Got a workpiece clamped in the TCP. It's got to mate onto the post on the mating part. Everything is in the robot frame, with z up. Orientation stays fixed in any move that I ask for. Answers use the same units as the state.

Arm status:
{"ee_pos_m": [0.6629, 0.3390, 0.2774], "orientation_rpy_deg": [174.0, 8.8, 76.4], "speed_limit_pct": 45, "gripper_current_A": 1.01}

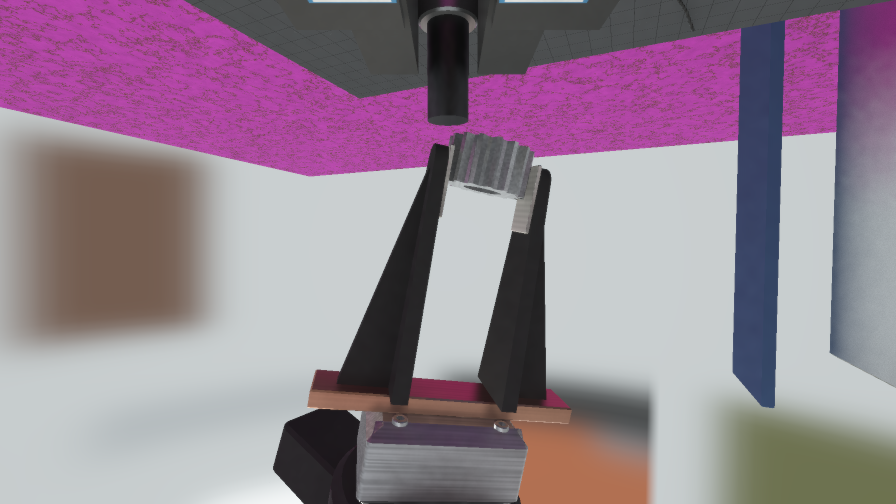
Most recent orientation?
[174.0, 8.8, 76.4]
